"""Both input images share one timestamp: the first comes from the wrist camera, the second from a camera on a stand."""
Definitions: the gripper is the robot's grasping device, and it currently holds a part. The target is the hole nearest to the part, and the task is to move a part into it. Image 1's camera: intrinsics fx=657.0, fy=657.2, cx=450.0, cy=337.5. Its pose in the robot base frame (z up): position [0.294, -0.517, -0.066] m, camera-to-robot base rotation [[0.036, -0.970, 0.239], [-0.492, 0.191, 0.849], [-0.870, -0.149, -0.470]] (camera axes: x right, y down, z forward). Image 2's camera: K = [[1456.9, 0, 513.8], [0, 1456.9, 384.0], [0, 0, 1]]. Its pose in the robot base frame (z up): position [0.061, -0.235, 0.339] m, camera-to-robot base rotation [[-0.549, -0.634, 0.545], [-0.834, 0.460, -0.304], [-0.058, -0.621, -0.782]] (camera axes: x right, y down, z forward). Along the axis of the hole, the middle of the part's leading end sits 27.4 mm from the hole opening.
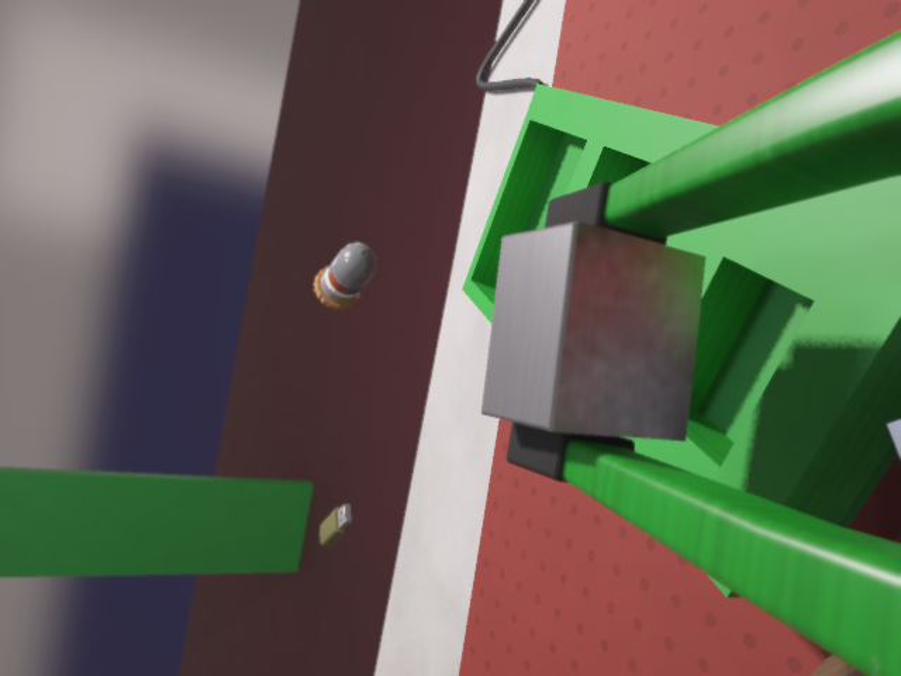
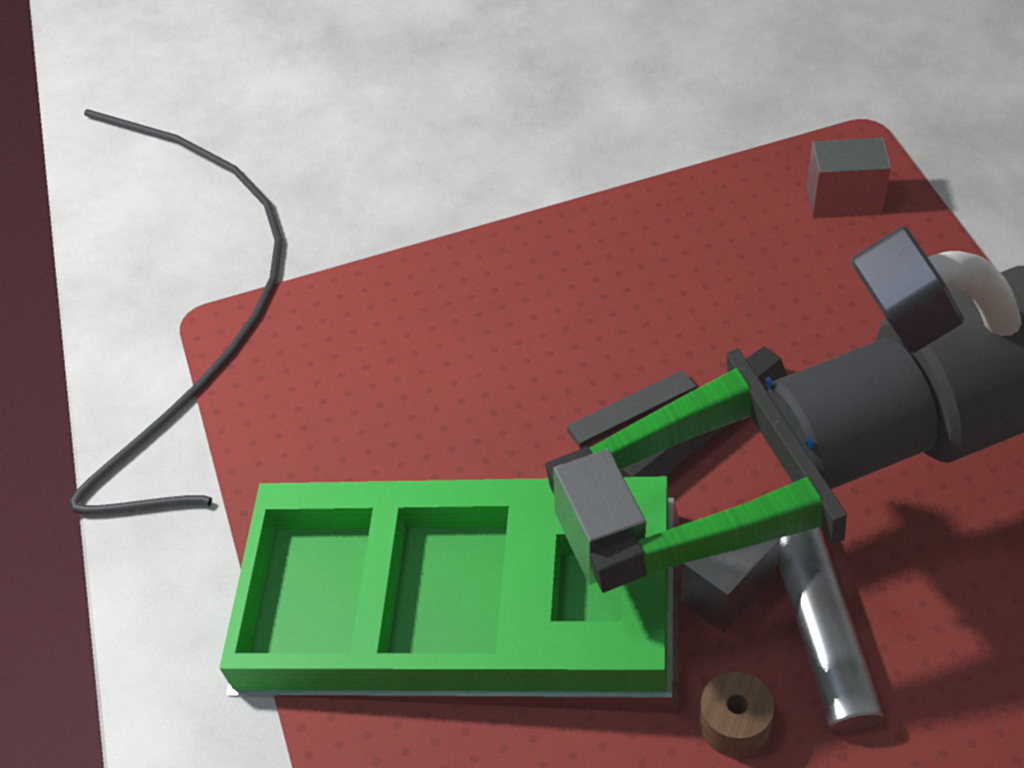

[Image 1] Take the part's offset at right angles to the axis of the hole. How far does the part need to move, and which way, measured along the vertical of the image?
1.0 mm toward the top

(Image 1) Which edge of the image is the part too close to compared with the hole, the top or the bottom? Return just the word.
bottom

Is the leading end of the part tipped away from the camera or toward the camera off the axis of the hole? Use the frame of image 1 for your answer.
Away

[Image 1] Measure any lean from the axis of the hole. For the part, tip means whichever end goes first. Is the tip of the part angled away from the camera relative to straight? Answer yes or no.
yes

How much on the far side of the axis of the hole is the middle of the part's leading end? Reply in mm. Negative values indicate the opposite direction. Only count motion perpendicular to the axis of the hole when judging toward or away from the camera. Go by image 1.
-7.1

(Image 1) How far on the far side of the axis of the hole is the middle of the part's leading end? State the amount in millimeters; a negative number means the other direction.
-7.1

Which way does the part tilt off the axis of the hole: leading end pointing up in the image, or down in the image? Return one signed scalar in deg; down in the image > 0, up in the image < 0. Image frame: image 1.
-2

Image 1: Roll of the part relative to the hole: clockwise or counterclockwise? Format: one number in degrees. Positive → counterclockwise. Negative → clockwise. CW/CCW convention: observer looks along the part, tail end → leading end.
+25

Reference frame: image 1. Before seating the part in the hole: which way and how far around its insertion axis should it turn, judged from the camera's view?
clockwise 25°

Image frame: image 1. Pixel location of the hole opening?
[721, 358]

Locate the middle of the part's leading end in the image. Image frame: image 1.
[653, 346]

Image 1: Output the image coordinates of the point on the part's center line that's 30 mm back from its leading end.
[542, 328]

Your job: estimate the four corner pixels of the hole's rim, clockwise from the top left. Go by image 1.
[723, 256], [814, 300], [720, 467], [649, 402]

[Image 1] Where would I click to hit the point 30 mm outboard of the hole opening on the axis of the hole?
[624, 335]

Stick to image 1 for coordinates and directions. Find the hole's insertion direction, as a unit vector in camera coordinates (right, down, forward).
[0.90, 0.18, 0.40]

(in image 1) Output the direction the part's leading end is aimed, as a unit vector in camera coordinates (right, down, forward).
[0.87, 0.13, 0.48]

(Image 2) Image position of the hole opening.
[587, 576]

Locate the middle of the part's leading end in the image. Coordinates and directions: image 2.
[598, 539]

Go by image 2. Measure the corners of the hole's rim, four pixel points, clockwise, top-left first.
[556, 533], [624, 533], [621, 621], [550, 621]

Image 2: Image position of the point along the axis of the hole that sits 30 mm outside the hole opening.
[580, 538]

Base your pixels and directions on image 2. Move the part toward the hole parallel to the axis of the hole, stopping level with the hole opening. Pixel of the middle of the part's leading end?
[604, 574]

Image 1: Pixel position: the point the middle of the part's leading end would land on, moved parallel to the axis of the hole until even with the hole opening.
[743, 367]

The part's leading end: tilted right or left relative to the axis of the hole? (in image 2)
Left
